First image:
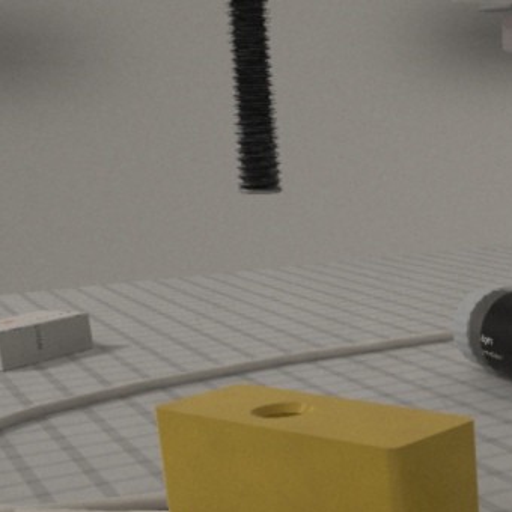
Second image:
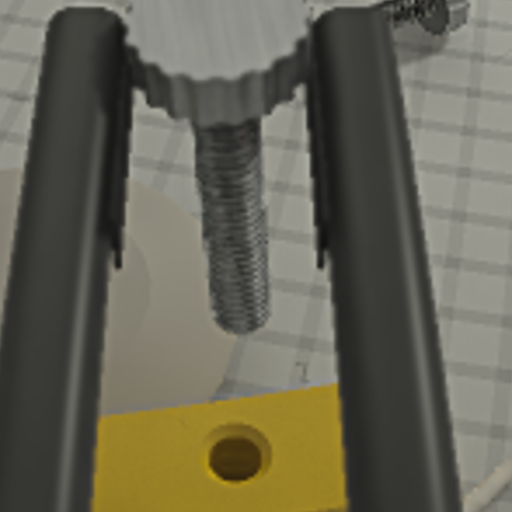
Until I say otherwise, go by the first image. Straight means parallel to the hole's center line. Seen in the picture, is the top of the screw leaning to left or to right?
right

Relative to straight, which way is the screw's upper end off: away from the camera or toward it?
Its upper end is off toward the camera.

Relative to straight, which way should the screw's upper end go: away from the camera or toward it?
Its upper end should go away from the camera.
